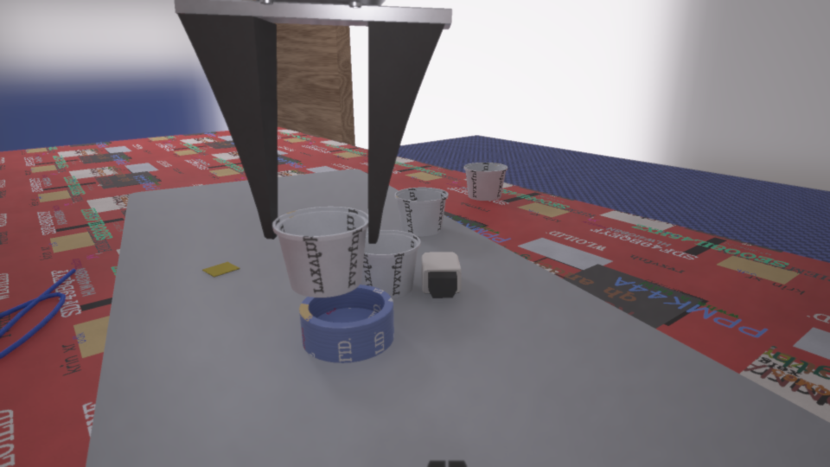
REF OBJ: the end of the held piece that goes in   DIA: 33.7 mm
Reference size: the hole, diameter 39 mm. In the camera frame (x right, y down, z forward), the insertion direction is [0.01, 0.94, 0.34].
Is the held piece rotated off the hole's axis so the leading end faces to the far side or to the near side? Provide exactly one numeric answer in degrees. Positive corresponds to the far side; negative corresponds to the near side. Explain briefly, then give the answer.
If it were straight, the held piece would be seen about 66° from end-on
It's seen about 65° from end-on
Its top leans 66 - 65 = 1° to the near side, so its leading end points to the far side
Final answer: 1
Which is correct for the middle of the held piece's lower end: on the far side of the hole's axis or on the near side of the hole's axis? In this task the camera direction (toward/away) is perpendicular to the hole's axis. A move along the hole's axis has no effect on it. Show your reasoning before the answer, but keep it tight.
Leading end at (326, 281), hole at (346, 303)
Gap along the axis ≈ 17.4 mm
Pushed straight in, it lands at (329, 313)
Its miss has a component of 8.1 px to the near side
Scale that way ≈ 0.92 px/mm
Offset = 8.1 / 0.92 = 8.8 mm
Final answer: near side
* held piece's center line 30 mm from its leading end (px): (322, 222)
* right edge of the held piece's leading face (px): (361, 278)
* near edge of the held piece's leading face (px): (327, 297)
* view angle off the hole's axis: 63 degrees
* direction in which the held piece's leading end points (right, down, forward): [0.01, 0.94, 0.35]
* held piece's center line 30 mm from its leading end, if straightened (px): (322, 222)
